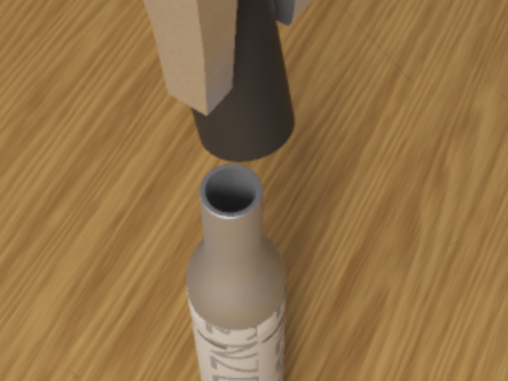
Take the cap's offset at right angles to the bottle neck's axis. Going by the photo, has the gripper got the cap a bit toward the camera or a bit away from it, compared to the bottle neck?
A bit away from the camera, 0.9 mm.

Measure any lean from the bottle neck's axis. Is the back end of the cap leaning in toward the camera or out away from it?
away

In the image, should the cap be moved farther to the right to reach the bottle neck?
No

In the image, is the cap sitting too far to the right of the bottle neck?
Yes

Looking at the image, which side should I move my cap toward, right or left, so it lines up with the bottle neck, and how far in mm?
Left, 3.1 mm

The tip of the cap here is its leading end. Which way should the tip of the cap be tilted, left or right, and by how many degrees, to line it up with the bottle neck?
Left, 8 degrees
